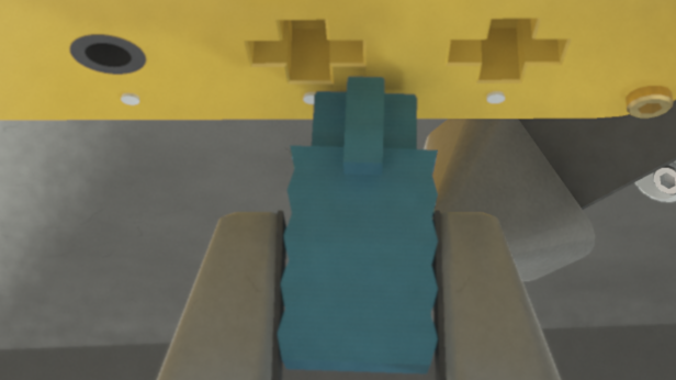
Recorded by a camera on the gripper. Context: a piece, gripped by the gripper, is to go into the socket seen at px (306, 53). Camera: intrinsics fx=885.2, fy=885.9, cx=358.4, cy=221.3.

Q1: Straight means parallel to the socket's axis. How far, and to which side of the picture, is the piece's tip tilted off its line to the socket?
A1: 2° to the right
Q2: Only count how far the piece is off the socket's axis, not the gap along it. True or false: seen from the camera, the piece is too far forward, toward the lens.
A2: False
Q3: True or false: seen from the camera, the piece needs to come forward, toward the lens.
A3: True
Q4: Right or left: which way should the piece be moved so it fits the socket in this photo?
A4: left
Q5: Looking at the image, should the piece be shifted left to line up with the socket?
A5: Yes
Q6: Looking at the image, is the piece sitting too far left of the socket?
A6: No
